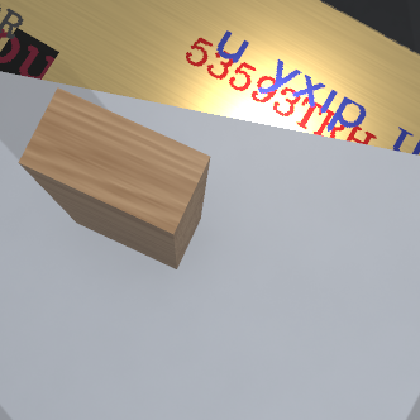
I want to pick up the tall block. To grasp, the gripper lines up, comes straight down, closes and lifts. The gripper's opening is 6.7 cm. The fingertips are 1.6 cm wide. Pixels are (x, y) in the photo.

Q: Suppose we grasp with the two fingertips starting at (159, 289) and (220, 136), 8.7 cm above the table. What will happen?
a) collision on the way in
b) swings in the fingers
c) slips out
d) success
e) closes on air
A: d
